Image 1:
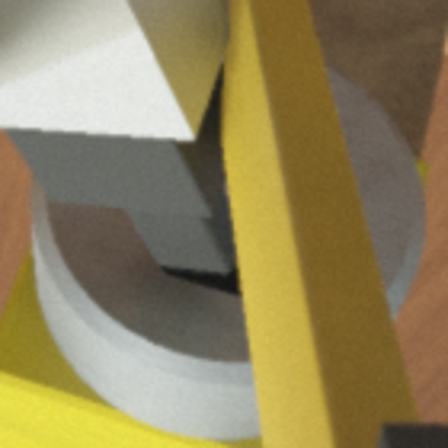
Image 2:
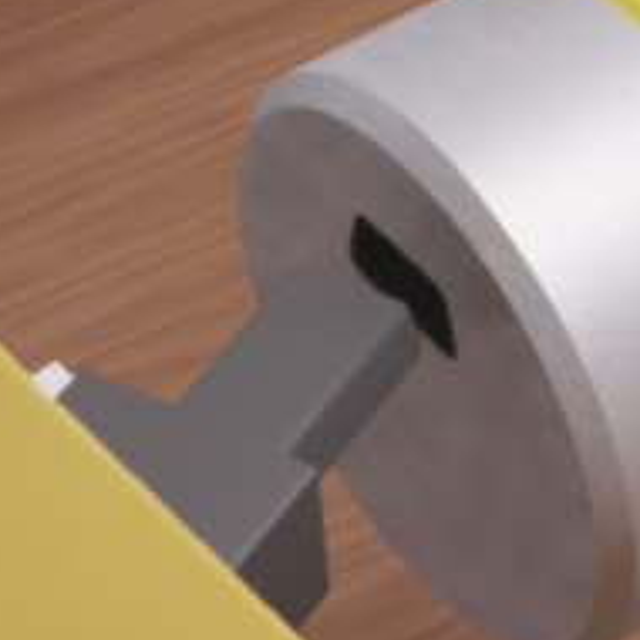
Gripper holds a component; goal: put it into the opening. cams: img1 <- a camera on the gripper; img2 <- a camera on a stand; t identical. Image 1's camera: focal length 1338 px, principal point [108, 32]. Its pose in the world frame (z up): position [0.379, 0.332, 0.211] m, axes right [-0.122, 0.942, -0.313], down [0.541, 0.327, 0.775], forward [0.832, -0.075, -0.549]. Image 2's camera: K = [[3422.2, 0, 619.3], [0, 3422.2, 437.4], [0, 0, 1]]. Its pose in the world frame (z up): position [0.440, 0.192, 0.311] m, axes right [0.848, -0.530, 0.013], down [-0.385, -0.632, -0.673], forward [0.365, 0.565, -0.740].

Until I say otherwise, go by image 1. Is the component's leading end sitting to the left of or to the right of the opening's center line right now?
left
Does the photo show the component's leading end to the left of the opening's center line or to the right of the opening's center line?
left
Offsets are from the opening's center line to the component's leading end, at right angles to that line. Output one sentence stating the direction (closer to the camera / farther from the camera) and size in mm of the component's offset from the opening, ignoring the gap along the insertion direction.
The component is 1.5 mm closer to the camera.
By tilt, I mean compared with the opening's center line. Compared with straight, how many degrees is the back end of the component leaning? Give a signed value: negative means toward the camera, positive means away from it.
+4°
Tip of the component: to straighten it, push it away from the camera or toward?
Away
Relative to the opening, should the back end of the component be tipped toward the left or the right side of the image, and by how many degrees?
Toward the right side, 22 degrees
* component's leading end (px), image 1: [199, 252]
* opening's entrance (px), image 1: [210, 260]
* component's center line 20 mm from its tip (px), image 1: [140, 145]
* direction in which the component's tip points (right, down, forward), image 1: [0.34, 0.65, 0.68]
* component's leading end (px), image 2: [355, 305]
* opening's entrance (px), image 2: [401, 283]
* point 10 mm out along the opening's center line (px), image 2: [281, 347]
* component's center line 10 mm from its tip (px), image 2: [274, 400]
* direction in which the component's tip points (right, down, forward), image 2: [0.49, -0.65, 0.58]
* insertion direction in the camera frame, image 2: [0.78, -0.45, 0.43]
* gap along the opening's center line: 4.6 mm
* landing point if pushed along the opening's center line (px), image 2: [410, 275]
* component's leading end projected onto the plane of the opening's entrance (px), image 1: [196, 270]
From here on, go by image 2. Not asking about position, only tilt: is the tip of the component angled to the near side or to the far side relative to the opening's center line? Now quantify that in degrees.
13° to the far side
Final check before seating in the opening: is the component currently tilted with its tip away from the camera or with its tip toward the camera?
It is tilted with its tip 13° away from the camera.
